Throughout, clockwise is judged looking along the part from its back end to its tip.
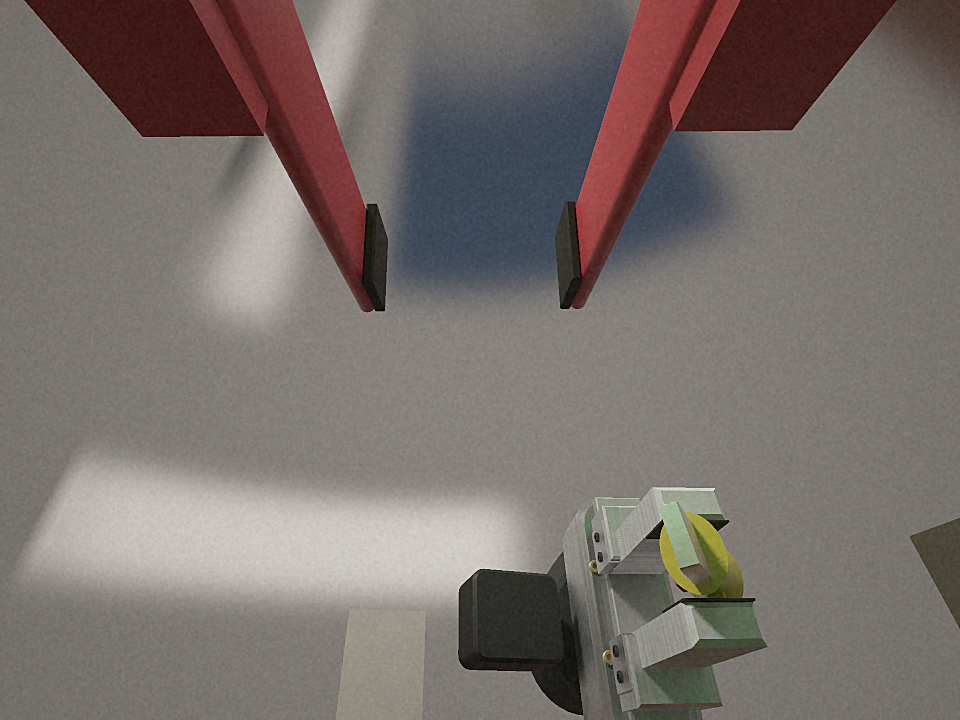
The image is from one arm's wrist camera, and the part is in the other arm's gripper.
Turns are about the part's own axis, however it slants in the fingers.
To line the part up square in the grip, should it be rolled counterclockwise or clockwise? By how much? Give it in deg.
Counterclockwise, 5°
